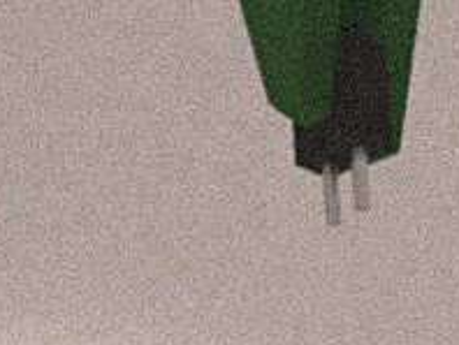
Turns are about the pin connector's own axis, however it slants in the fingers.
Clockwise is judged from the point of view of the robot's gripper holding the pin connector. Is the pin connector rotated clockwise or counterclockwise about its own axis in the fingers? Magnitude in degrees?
9° clockwise
